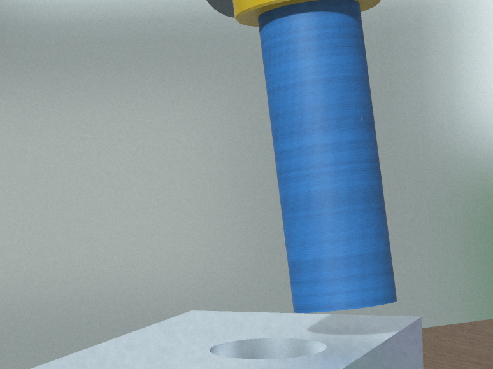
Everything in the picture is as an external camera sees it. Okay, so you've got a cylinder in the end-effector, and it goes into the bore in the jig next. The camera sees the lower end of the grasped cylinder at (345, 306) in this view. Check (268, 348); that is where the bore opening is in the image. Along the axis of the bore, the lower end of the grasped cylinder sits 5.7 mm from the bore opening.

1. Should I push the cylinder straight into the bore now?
No. Tilt the cylinder's tail end 5° right and 5° toward the camera, pivoting on its leading end. Move the cylinder 15 mm left and 14 mm toward the camera. Then slide it straight in.
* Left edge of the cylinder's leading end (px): (293, 312)
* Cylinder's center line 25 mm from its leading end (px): (329, 183)
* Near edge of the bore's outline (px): (266, 359)
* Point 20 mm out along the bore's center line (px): (264, 244)
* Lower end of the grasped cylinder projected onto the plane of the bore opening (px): (346, 334)
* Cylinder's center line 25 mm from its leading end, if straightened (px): (341, 182)
